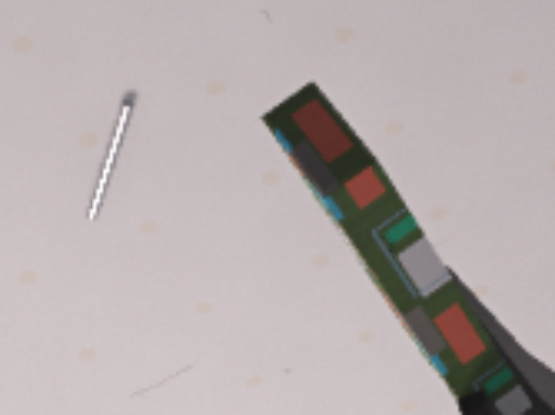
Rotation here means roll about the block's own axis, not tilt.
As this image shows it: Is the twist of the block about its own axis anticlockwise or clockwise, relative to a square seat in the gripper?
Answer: Anticlockwise
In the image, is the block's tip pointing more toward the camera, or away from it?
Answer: Toward
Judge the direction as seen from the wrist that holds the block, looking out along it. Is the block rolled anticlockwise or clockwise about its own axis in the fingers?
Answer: Clockwise
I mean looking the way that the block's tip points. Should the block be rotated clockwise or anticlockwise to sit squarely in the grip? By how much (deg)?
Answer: 17° anticlockwise
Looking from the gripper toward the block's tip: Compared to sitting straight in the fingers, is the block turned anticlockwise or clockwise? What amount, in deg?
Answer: 17° clockwise
